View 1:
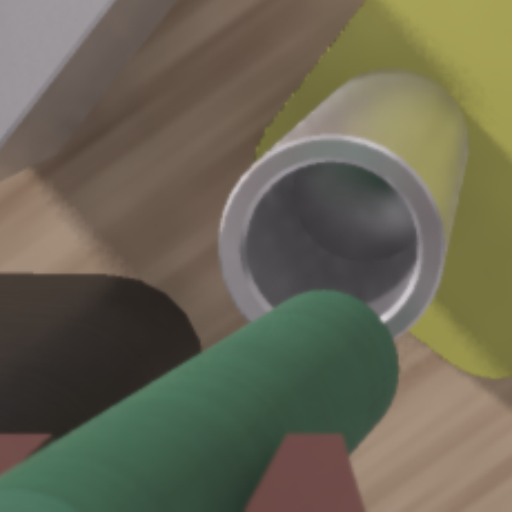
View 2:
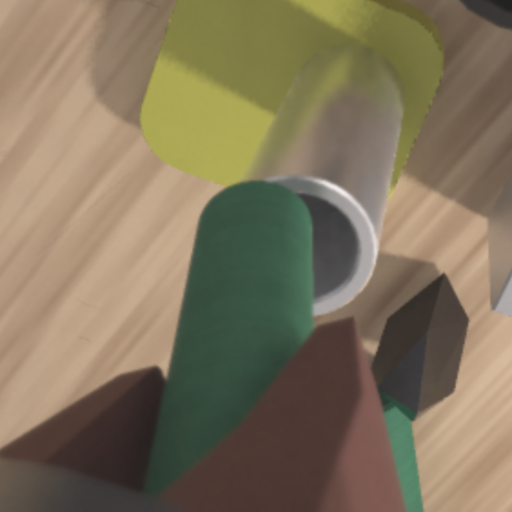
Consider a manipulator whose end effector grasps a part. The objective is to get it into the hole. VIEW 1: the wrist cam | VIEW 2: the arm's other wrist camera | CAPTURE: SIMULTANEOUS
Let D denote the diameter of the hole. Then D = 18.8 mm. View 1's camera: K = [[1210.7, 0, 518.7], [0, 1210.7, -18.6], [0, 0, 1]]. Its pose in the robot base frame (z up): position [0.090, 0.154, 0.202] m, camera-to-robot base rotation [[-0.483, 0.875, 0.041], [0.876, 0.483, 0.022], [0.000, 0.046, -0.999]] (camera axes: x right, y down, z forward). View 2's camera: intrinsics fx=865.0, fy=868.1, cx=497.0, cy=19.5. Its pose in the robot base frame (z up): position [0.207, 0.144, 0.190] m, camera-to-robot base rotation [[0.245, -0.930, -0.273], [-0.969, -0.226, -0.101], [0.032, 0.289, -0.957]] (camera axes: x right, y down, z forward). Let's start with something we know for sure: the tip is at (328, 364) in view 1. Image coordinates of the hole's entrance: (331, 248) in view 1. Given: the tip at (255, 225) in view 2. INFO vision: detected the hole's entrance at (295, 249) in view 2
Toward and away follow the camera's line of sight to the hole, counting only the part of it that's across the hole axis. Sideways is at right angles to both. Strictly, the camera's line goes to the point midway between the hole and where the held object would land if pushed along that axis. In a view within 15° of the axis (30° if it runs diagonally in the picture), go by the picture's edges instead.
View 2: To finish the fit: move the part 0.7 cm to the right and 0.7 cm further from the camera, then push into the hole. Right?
No. Tilt the part's tail end 10 degrees to the left, pivoting on its tip. Then make that move, and guide it straight in.
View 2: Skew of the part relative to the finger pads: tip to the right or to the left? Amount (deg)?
Left, 9 degrees
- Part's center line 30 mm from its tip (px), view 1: (207, 466)
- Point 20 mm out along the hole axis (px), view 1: (297, 305)
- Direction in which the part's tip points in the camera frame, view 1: [0.16, 0.05, 0.99]
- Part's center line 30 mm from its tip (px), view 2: (242, 376)
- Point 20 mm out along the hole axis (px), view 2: (266, 332)
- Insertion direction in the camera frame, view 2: [-0.03, -0.29, 0.96]
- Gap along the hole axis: 0.8 cm
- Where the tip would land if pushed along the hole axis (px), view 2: (268, 196)
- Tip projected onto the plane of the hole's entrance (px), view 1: (340, 336)
